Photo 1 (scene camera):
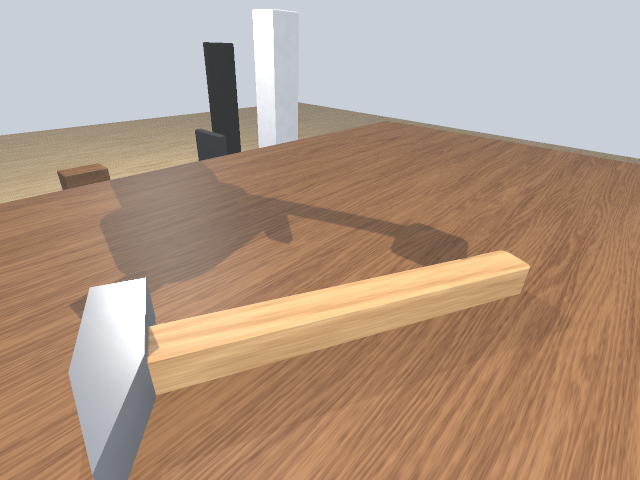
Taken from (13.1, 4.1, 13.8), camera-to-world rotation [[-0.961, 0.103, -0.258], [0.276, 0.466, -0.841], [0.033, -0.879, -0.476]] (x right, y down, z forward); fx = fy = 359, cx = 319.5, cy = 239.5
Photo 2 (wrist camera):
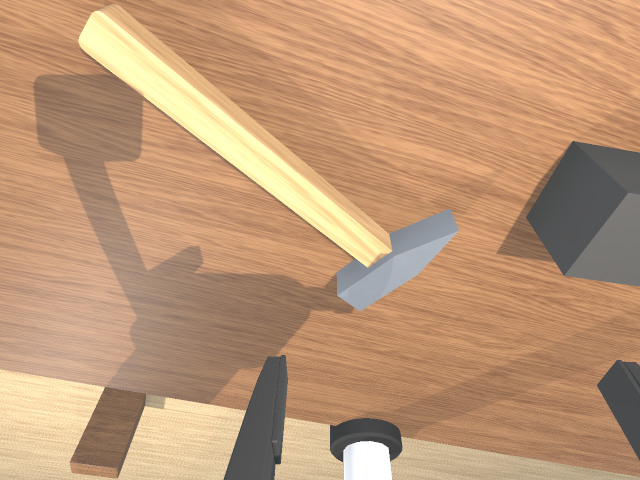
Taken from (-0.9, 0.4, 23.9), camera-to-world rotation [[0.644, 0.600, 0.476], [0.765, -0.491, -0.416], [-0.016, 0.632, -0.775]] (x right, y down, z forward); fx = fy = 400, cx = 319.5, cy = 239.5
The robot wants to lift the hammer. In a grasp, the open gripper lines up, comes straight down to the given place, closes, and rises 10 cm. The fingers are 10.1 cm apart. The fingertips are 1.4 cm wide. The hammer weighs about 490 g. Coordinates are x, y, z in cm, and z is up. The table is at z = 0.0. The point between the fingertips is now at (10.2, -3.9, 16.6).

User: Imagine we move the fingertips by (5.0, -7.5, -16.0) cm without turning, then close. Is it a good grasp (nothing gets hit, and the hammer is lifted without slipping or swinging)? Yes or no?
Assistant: No

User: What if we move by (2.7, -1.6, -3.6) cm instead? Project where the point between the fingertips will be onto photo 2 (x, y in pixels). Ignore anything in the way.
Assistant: (424, 337)

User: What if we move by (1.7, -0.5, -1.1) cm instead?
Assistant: (449, 367)

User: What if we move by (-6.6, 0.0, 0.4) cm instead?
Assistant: (308, 256)

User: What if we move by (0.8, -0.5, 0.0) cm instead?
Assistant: (444, 386)

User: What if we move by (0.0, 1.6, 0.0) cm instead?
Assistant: (491, 351)

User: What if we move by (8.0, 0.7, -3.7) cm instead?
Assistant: (524, 370)

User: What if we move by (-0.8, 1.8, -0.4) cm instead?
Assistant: (485, 325)
